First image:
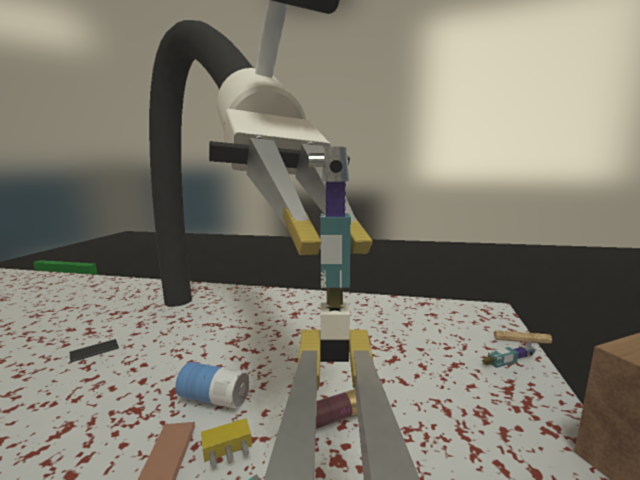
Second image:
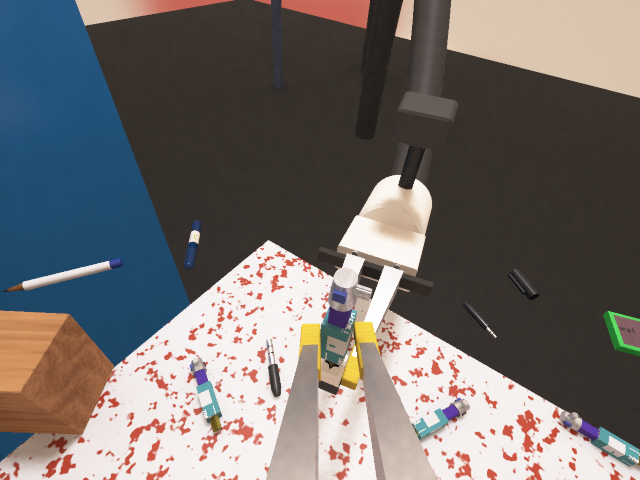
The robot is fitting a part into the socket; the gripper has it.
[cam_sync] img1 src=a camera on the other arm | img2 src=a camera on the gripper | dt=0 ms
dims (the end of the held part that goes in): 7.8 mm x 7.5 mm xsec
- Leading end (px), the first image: [334, 305]
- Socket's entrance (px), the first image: [334, 308]
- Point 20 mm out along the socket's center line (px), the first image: [335, 267]
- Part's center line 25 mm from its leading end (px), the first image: [335, 253]
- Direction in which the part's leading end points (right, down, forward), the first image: [0.00, 0.97, 0.24]
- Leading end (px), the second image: [332, 360]
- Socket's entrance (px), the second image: [332, 361]
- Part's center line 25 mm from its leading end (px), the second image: [336, 336]
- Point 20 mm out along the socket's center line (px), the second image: [335, 343]
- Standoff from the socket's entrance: 1.5 mm
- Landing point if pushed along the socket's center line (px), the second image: [332, 361]
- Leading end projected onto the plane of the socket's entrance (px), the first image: [334, 308]
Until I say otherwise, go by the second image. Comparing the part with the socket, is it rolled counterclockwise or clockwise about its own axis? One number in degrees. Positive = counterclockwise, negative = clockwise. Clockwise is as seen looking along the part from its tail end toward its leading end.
0.0
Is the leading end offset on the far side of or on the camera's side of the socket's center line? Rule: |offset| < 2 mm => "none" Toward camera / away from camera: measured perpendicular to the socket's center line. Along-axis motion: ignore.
none
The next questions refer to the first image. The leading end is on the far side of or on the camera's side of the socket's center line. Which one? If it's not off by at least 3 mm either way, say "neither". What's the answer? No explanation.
neither
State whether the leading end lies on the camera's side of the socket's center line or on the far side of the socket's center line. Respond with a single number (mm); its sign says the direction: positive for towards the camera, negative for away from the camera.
0.0
